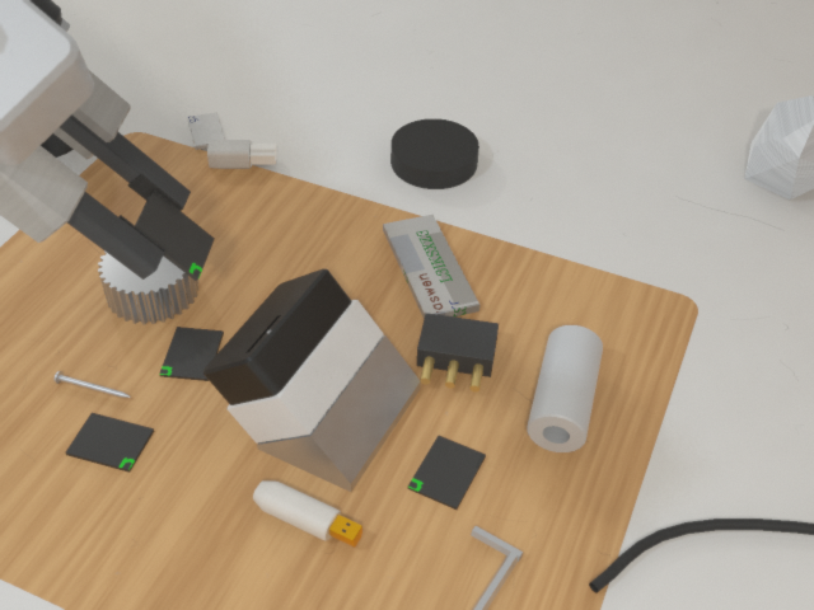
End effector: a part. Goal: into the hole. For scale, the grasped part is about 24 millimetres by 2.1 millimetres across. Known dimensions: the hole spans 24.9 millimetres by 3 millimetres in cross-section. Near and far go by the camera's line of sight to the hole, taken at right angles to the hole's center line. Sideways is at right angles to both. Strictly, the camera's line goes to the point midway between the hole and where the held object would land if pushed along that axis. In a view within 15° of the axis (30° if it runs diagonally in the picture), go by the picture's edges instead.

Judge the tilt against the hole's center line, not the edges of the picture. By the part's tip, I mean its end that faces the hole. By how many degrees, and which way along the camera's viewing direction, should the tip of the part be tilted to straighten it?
7° toward the camera

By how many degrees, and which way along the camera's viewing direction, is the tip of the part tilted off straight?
7° away from the camera

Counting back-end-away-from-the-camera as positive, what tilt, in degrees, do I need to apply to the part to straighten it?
7 degrees

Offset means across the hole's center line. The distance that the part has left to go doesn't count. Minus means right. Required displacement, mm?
1 mm

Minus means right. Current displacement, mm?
-1 mm

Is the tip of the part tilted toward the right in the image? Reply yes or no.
yes

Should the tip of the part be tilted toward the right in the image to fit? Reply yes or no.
no

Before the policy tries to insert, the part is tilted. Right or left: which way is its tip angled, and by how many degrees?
Right, 12 degrees

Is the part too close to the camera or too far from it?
Too close

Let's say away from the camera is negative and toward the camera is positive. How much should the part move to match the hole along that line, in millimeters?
-12 mm
